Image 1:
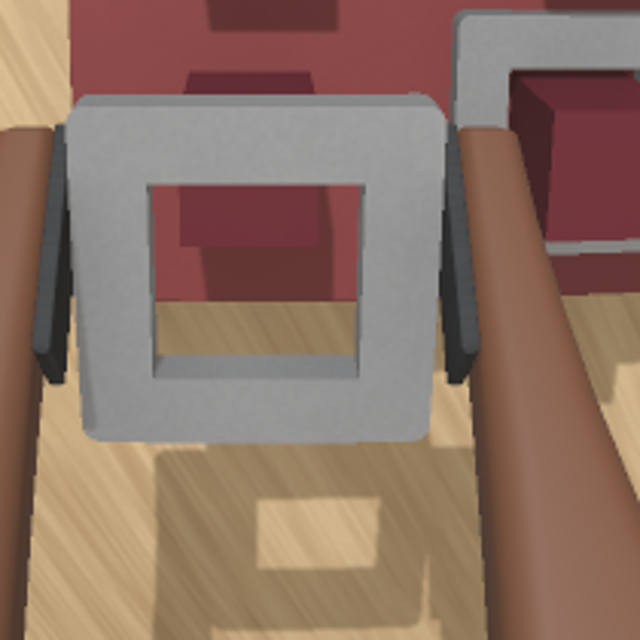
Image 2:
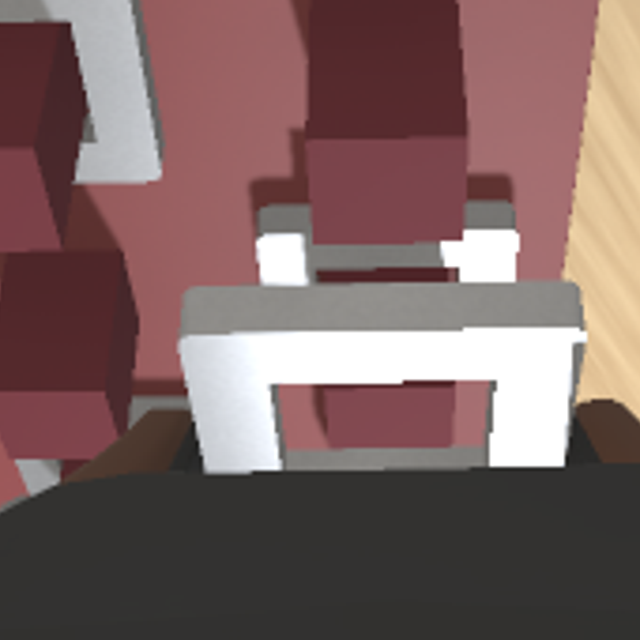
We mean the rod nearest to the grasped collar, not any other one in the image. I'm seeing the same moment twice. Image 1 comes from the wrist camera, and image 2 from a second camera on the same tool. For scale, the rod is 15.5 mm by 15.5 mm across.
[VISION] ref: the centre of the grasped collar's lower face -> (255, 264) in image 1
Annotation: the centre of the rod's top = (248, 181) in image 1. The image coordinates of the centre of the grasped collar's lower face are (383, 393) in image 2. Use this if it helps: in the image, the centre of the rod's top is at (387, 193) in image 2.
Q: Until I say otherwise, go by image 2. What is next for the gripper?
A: It's lined up and straight, so guide it straight on.

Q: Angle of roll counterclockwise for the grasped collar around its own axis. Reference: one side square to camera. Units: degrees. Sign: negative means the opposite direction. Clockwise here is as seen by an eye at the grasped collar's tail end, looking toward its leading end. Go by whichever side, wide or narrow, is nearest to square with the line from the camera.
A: 0
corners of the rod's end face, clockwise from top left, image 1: (177, 113), (319, 113), (317, 246), (180, 246)
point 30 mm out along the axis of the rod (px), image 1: (246, 286)
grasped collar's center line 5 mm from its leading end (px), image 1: (256, 285)
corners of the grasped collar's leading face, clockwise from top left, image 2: (180, 283), (582, 276), (548, 480), (222, 486)
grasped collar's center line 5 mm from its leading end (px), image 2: (384, 441)
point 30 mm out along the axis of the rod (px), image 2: (394, 455)
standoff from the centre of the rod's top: 23.8 mm
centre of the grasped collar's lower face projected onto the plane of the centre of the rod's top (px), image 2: (379, 190)
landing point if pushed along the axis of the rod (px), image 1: (255, 184)
